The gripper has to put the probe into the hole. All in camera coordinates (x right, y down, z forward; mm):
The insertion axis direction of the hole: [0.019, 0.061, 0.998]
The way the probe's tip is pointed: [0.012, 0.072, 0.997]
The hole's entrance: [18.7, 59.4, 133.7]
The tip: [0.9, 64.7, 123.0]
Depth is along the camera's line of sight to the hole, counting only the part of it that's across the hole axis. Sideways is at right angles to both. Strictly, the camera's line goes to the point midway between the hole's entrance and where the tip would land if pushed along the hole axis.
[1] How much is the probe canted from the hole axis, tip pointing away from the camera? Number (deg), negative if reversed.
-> 0.6
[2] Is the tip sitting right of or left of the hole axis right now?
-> Left
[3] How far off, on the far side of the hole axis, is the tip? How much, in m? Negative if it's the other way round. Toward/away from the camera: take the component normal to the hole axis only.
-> 0.004
